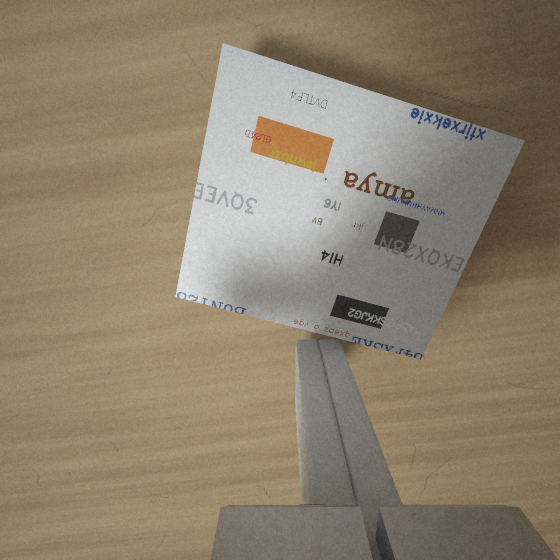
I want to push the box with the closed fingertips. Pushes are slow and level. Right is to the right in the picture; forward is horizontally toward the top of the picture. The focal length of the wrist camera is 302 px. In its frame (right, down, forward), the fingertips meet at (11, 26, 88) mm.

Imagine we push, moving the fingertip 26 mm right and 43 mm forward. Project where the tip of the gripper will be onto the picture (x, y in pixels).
(429, 220)

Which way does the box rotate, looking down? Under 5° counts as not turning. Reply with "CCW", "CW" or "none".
CCW

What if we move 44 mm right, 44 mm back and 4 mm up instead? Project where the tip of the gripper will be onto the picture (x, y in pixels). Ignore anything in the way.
(451, 495)

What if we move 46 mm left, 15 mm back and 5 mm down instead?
(168, 400)
